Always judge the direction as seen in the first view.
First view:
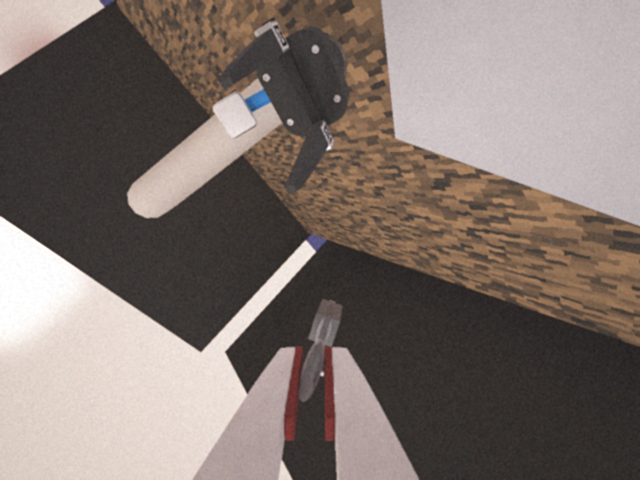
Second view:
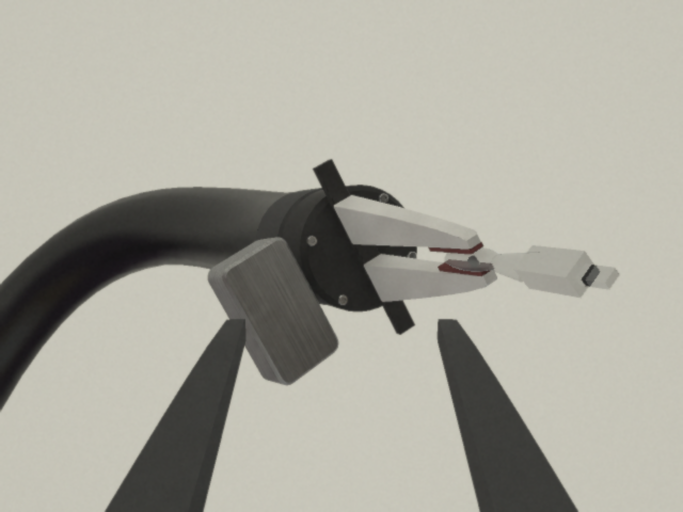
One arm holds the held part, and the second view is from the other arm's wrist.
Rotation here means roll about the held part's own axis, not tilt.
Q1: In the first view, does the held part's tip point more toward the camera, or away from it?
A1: away
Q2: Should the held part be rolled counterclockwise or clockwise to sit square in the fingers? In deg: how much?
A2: counterclockwise, 18°
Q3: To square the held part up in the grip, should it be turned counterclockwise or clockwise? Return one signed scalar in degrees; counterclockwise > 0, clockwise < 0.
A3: 18
